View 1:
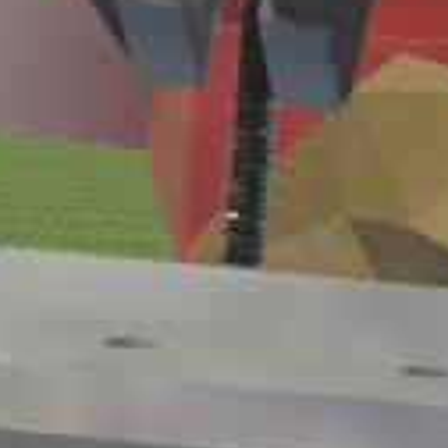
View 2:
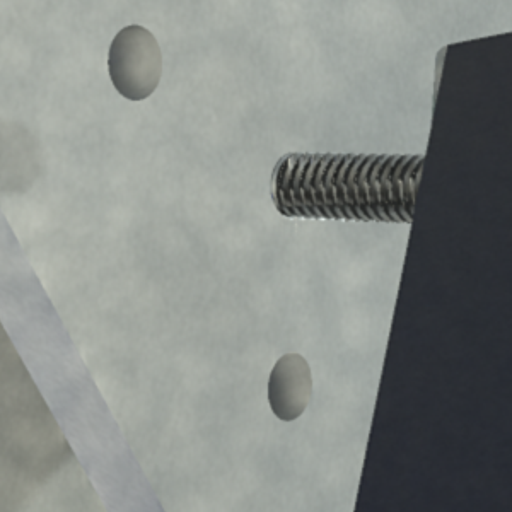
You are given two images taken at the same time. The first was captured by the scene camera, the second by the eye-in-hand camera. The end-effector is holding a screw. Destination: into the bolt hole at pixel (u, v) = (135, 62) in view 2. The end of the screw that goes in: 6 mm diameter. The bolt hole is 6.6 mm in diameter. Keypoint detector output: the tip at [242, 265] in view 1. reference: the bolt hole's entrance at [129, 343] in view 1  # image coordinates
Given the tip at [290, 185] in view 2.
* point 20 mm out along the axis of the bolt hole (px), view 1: [139, 182]
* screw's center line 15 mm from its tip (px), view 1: [251, 144]
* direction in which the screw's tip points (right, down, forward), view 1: [-0.08, 1.00, 0.03]
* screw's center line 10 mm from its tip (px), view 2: [381, 187]
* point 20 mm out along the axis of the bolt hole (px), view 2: [314, 56]
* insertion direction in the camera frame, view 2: [-0.84, 0.01, 0.54]
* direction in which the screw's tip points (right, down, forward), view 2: [-0.84, 0.00, 0.54]
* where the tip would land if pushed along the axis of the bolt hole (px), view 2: [198, 183]
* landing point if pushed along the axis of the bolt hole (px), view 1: [236, 352]

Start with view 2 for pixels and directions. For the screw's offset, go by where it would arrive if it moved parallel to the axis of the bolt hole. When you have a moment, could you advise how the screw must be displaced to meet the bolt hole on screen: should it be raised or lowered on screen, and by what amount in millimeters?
Raised, 11 mm

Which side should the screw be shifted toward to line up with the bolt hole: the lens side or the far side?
the lens side

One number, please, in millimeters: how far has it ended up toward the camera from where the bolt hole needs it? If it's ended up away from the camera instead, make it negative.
-8 mm

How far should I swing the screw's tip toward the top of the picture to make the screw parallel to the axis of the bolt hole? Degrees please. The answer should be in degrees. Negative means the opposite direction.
-1

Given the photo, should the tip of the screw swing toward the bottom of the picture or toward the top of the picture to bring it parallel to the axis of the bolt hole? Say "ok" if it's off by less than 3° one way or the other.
ok

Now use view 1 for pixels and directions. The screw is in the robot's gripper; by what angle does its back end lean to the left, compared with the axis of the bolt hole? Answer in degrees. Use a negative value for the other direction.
-1
